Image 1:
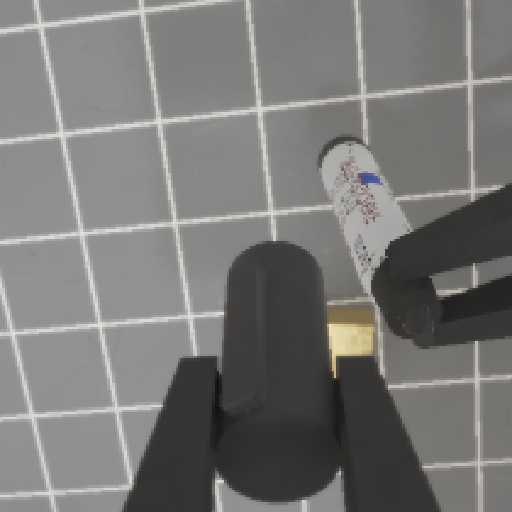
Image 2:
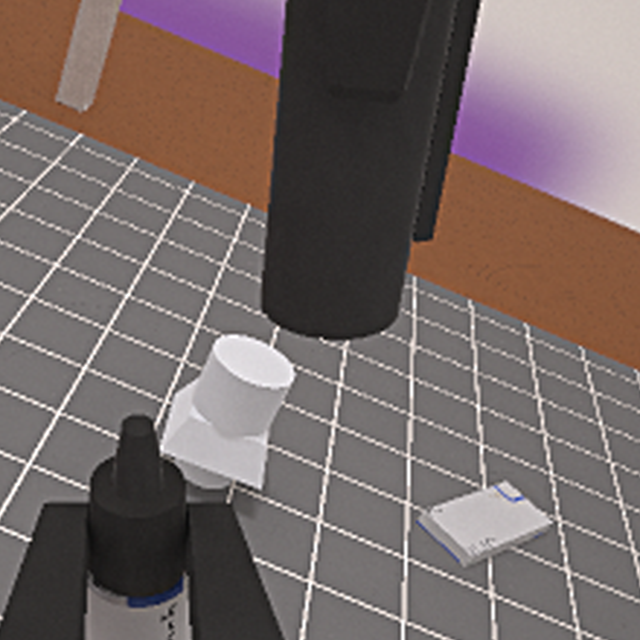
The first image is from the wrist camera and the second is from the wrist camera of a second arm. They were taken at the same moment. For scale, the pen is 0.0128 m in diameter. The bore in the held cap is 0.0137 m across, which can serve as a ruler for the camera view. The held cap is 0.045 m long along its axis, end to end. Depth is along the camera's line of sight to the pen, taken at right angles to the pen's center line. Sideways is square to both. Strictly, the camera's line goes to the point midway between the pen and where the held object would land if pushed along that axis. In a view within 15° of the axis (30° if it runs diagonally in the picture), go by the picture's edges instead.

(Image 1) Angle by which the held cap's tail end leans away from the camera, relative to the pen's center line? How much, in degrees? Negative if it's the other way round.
+1
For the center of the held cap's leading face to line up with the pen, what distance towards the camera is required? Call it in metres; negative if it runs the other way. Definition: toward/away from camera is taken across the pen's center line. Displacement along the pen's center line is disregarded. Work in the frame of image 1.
-0.0237
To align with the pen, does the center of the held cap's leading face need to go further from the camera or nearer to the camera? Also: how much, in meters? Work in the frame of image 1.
Further, 0.0237 m
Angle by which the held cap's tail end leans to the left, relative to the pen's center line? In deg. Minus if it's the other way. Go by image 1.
+6
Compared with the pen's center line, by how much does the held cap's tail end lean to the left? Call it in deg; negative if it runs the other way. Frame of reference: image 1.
+6
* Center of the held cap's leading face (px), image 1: [274, 283]
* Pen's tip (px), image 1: [425, 339]
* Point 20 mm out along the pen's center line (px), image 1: [454, 402]
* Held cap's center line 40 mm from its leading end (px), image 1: [277, 433]
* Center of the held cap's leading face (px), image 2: [328, 307]
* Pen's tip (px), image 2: [138, 425]
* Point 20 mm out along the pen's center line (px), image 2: [139, 267]
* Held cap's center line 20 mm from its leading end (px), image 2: [350, 149]
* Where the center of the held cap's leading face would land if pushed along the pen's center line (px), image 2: [327, 314]
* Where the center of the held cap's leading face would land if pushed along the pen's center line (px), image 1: [274, 280]
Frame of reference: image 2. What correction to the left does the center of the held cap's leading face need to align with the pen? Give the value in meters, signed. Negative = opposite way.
+0.0212
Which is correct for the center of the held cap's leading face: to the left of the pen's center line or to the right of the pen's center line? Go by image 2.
Right
